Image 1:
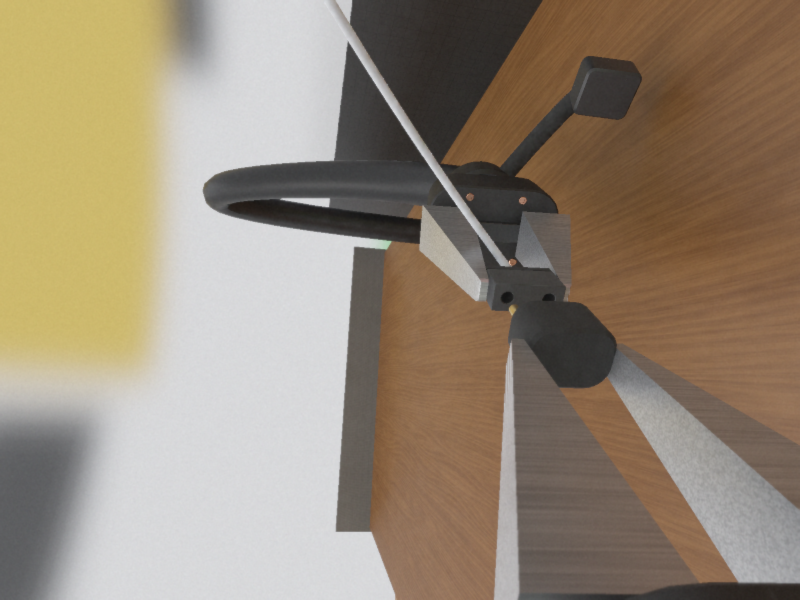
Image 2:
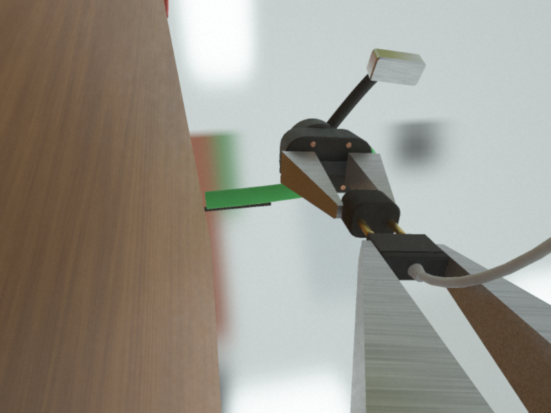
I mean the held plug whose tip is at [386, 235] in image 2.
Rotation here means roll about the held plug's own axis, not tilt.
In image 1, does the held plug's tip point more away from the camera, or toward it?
away
